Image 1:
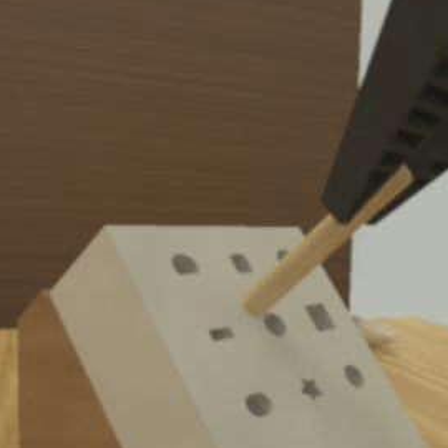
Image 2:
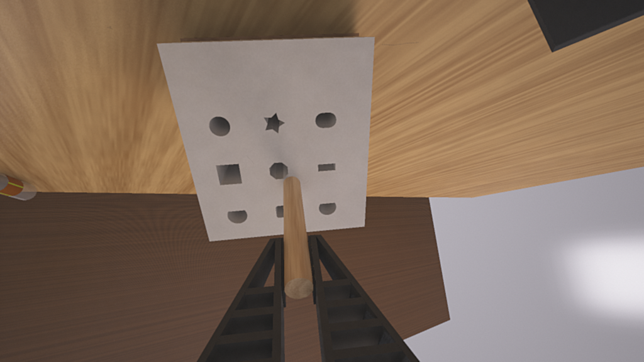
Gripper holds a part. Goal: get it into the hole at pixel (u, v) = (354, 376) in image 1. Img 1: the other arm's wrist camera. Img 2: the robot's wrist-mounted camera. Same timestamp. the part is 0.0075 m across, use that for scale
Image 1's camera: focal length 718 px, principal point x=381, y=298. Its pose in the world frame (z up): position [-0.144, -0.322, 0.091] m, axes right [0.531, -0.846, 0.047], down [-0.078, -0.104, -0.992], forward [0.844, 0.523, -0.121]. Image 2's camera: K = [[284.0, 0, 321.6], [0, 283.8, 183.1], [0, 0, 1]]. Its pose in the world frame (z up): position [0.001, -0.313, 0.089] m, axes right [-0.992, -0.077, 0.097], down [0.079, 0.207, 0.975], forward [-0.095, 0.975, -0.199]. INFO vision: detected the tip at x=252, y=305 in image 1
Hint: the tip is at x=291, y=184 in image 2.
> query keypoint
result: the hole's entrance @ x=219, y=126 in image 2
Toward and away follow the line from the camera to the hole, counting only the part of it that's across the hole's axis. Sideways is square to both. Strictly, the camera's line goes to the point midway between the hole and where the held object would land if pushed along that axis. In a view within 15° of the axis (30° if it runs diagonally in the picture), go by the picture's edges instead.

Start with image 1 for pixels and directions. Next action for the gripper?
Shift the part 33.6 mm down in the image and 16.4 mm farther from the camera. Then push it straight in.
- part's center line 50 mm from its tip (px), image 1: x=376, y=191
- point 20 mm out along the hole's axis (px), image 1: x=401, y=340
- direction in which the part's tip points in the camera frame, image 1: [-0.68, 0.55, 0.48]
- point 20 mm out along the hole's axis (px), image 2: x=207, y=144
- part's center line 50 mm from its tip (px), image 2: x=297, y=265
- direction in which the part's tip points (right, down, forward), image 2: [-0.13, -0.46, 0.88]
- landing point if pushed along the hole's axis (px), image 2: x=291, y=183
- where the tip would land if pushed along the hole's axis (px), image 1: x=252, y=306
